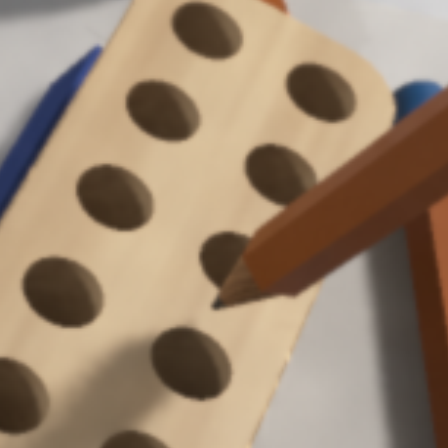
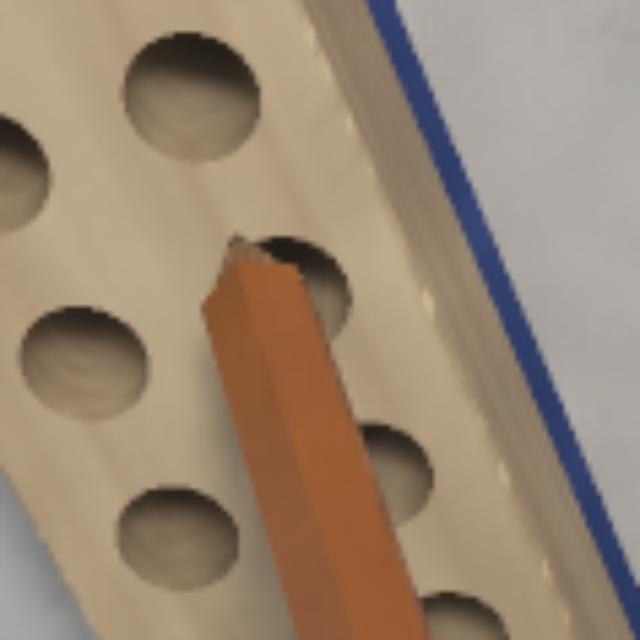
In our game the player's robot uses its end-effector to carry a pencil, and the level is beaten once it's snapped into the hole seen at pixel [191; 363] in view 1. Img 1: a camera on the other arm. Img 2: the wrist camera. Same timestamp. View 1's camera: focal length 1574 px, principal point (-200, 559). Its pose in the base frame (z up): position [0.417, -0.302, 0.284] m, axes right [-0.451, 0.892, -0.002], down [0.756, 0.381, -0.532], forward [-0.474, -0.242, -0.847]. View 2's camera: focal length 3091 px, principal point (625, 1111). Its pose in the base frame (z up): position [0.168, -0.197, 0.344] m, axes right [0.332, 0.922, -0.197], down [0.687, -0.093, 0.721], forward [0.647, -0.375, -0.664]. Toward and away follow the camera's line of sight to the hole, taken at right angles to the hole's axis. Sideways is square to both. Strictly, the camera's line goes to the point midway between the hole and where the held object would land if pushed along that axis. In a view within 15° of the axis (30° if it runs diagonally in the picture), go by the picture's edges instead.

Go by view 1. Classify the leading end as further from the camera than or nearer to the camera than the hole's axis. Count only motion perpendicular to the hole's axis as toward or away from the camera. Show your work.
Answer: View 1: leading end at (214, 307), hole at (191, 363)
View 2: leading end at (236, 239), hole at (285, 296)
Let g be the gap along the axis, d the offset away from view 1's camera, and s the offset to the right in view 1
s ≈ -2.1 mm
In view 1 it looks 7.3 mm out along the axis: 0.66 g + 0.75 d + 0.01 s = 7.3
In view 2 it looks -4.0 mm out along the axis: 0.48 g - 0.82 d - 0.32 s = -4.0
Solving: g = 2.8 mm, d = 7.3 mm
=> further
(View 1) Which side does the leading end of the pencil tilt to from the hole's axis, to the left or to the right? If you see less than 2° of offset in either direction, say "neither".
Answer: left
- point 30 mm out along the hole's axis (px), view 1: (304, 218)
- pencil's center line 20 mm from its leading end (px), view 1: (313, 236)
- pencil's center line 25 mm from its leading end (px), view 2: (283, 384)
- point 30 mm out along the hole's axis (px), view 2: (262, 482)
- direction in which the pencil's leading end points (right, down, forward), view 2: [-0.23, -0.65, 0.72]
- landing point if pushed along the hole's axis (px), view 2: (239, 223)
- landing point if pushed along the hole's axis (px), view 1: (204, 319)
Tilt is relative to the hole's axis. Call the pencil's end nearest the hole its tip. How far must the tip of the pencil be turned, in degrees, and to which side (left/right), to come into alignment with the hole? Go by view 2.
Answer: 12 degrees, right
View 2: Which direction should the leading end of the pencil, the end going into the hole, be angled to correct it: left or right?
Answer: right
